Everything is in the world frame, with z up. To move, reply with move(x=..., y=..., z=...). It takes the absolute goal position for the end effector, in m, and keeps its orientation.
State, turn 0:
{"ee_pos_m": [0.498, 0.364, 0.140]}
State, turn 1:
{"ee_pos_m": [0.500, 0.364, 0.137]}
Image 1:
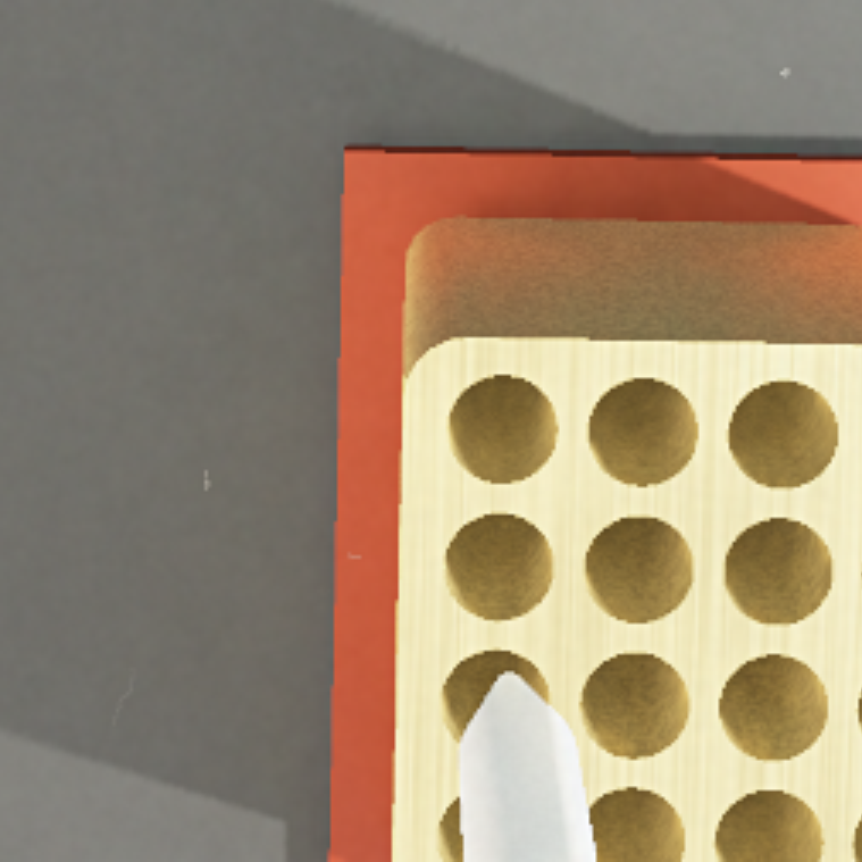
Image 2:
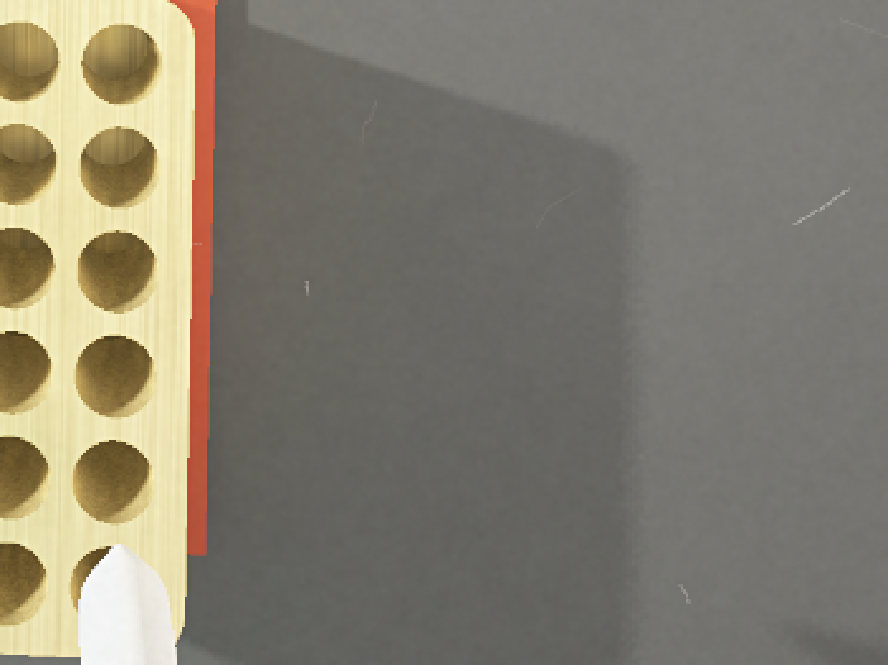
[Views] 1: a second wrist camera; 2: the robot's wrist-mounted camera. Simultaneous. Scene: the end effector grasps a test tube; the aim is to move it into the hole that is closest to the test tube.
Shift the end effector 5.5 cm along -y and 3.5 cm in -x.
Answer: move(x=0.465, y=0.309, z=0.137)
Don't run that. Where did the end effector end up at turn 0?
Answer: [0.498, 0.364, 0.140]
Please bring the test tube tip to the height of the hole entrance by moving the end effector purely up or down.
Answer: move(x=0.500, y=0.364, z=0.113)
